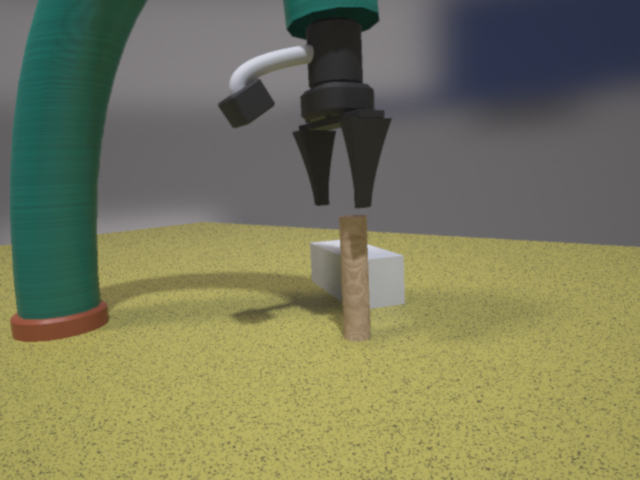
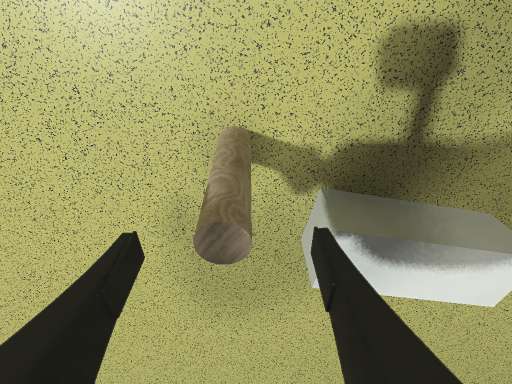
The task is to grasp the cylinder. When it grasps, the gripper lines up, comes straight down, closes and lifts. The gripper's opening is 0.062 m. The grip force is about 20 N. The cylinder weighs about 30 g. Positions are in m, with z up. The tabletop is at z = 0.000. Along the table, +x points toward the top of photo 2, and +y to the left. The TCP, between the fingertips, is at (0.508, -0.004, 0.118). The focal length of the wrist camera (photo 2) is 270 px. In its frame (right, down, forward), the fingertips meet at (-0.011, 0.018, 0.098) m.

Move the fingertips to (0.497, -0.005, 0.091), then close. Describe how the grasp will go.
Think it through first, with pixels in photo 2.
Open fingertips: (168, 220) and (300, 217)
Their height above the table: 0.091 m
Way in: clear.
The fingers overlap it by 0.018 m from their tips.
Width at the pads: 0.024 m
Once gripped, the pads press on it head-on.
Weight: about 30 g
Center of mass: (230, 177), 0.002 m horizontally from the middle of where it's gripped
The pads can hold that.
Answer: It's held firmly, and lifts cleanly.
